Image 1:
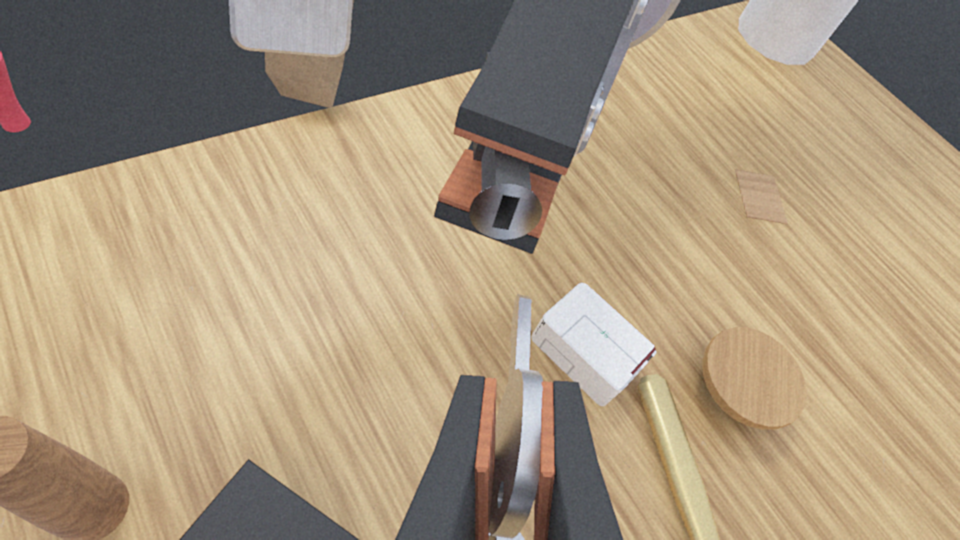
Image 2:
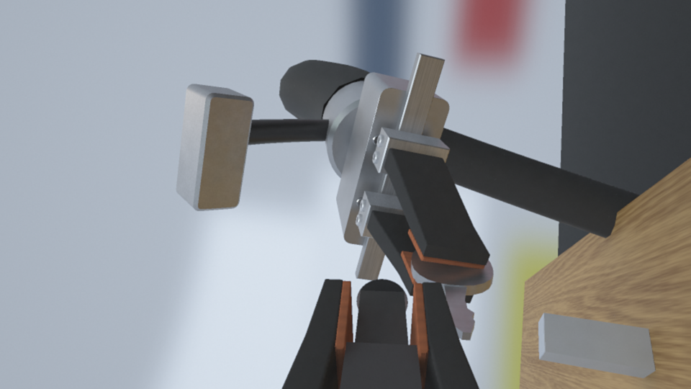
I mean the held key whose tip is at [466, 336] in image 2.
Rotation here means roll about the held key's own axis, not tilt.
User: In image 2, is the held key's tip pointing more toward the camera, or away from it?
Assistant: toward
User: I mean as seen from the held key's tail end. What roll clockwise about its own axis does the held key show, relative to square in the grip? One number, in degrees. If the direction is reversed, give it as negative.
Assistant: 12.6
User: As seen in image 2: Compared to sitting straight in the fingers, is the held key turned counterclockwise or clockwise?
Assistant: counterclockwise
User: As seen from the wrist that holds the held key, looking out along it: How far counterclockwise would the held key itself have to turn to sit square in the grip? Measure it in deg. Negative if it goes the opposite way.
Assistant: 12.6
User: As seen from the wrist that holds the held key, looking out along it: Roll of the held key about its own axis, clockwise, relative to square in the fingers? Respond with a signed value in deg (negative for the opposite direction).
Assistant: 12.6
